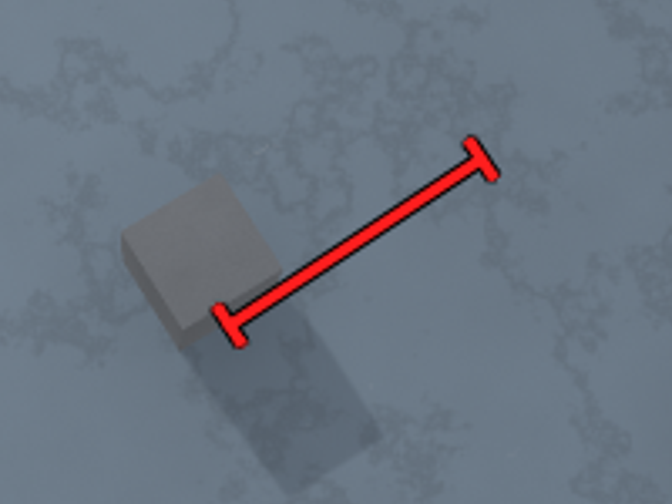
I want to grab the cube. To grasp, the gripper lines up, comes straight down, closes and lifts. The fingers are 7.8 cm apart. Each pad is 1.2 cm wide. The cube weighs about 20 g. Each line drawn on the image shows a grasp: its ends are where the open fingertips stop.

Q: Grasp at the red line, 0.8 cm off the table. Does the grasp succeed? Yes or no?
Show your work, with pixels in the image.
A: Open fingertips: [229, 325] and [481, 159]
Way in: a finger hits the cube at [219, 292].
Answer: No
